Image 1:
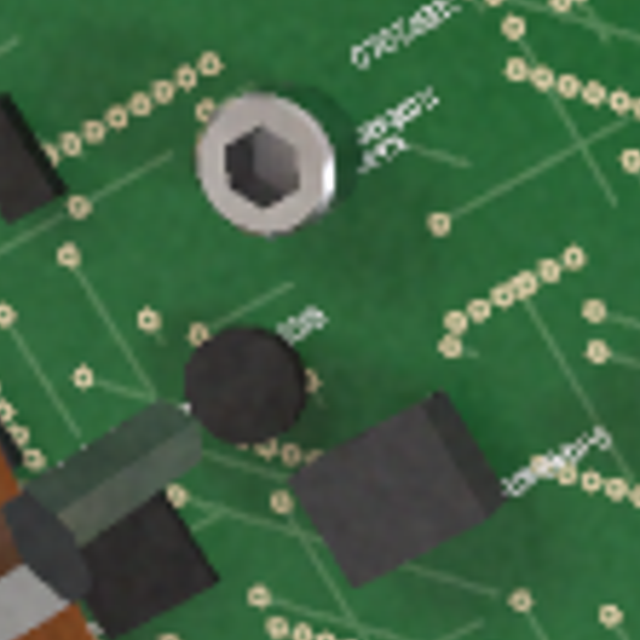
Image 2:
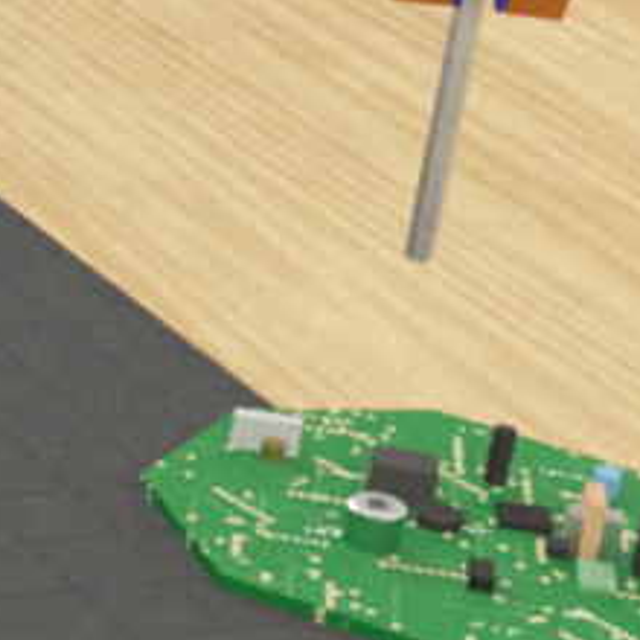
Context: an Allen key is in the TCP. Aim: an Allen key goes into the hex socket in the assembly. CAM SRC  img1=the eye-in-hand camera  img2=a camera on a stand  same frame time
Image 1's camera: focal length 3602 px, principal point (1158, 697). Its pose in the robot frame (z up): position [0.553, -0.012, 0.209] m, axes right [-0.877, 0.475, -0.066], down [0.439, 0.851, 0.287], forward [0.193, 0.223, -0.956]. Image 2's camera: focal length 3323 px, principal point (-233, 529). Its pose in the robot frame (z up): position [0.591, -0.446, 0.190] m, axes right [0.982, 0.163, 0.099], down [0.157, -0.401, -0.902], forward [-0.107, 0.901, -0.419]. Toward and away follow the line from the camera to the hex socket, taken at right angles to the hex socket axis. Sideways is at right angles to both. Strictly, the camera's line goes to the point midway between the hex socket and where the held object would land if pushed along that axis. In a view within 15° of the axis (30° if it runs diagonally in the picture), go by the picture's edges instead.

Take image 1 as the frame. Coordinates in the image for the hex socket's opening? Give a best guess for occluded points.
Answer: (262, 167)
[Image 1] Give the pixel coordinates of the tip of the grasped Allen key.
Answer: (166, 438)
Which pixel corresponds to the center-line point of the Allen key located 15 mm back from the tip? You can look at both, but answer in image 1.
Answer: (54, 514)
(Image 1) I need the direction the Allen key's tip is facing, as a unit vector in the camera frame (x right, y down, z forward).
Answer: [0.07, -0.29, 0.95]
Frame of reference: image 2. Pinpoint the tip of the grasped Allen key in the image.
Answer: (418, 258)
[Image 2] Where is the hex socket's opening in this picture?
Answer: (378, 503)
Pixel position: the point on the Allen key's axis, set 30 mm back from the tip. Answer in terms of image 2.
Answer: (460, 48)
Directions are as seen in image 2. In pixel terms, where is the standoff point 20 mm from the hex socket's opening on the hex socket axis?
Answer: (404, 370)
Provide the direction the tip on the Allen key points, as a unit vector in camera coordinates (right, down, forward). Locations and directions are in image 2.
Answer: [-0.11, 0.90, 0.42]
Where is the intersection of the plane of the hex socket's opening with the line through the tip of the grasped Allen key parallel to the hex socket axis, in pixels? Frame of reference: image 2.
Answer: (376, 476)
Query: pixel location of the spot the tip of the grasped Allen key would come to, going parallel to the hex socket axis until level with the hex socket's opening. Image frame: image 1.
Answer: (355, 313)
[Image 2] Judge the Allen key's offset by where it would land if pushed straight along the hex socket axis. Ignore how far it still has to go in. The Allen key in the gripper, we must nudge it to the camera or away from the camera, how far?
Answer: To the camera, 9.6 mm.
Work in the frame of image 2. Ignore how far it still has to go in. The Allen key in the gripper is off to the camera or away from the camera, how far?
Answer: Away from the camera, 9.6 mm.
